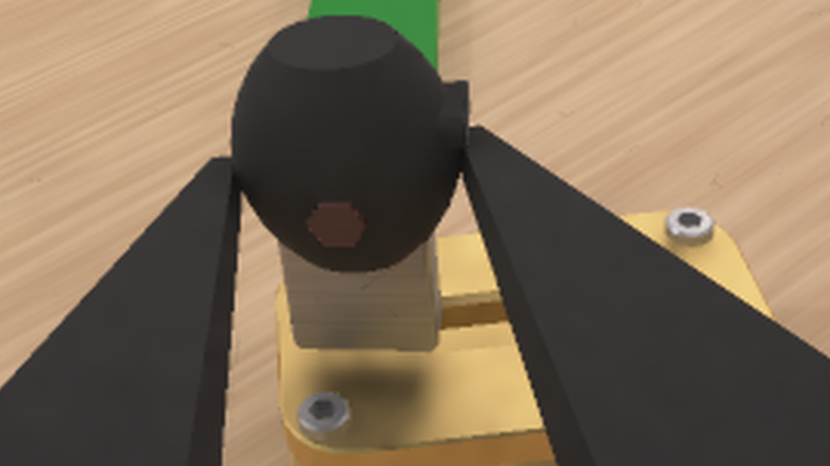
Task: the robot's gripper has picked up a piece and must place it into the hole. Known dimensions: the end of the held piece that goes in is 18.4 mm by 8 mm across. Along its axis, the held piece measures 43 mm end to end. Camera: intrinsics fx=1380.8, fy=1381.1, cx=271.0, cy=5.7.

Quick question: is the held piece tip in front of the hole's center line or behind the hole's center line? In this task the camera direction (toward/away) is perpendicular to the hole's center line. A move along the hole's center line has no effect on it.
in front
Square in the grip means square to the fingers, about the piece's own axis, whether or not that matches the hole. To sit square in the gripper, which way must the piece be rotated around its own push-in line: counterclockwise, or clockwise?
It must be rotated counterclockwise, by 11 degrees.
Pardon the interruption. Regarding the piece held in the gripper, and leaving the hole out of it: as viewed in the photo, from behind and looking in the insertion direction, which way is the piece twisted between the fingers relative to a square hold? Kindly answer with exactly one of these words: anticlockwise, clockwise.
clockwise
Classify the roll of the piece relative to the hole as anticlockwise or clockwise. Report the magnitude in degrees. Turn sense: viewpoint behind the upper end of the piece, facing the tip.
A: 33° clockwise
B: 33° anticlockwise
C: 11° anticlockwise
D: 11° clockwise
D
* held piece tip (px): (368, 329)
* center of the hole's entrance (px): (495, 317)
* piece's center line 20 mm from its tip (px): (353, 204)
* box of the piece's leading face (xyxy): [297, 308, 439, 351]
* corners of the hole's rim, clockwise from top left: (419, 304), (561, 287), (575, 331), (427, 349)
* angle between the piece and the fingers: 74°
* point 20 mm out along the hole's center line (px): (487, 195)
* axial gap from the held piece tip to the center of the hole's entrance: 4 mm
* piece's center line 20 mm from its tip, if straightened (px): (353, 204)
